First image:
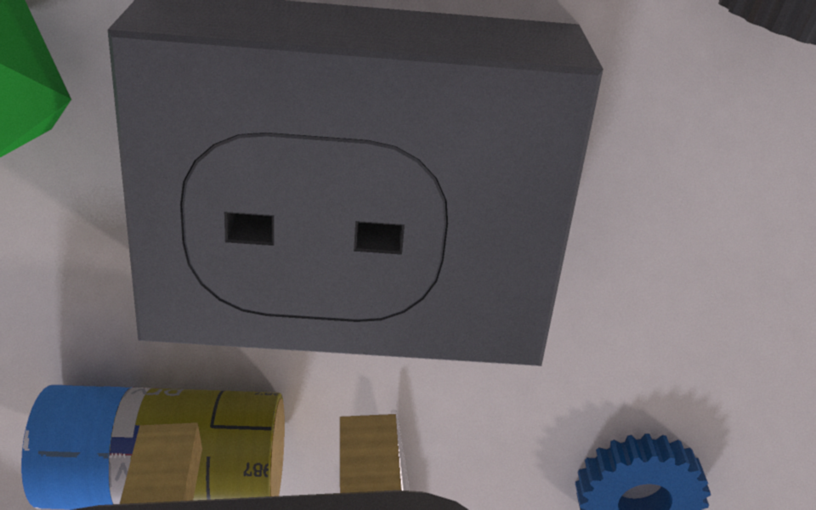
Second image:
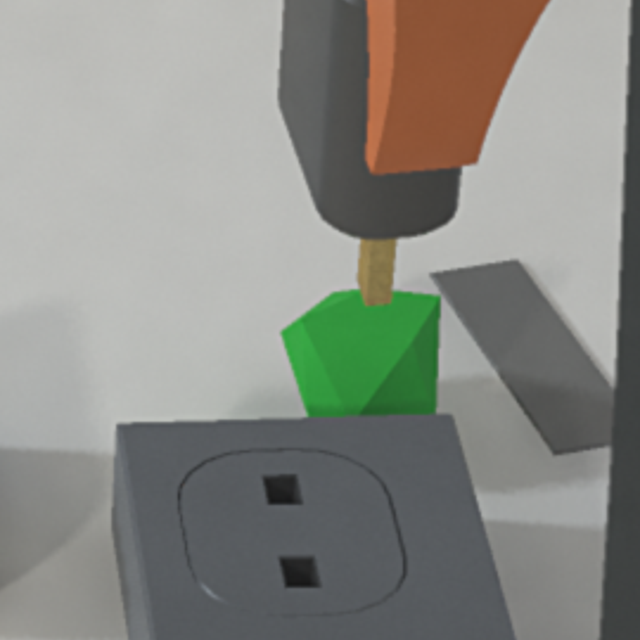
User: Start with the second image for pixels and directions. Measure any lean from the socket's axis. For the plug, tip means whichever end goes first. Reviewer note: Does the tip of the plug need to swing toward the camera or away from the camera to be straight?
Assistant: The tip needs to swing 4° toward the camera.

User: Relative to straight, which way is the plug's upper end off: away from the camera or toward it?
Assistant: Its upper end is off toward the camera.

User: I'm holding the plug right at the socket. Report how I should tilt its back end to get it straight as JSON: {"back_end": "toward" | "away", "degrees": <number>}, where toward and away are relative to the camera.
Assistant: {"back_end": "away", "degrees": 4}

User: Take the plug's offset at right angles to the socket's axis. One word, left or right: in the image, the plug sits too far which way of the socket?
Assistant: right

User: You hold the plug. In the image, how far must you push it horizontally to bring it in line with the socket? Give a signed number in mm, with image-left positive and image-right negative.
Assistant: +7 mm

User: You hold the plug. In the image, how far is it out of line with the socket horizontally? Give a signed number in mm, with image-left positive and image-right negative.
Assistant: -7 mm

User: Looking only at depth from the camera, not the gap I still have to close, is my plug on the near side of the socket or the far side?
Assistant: It's on the far side.

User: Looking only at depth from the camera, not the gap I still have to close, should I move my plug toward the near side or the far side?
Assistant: Toward the near side.

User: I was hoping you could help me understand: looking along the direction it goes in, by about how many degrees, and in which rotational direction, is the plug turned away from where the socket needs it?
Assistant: 5° counterclockwise

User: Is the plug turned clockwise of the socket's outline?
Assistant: No.
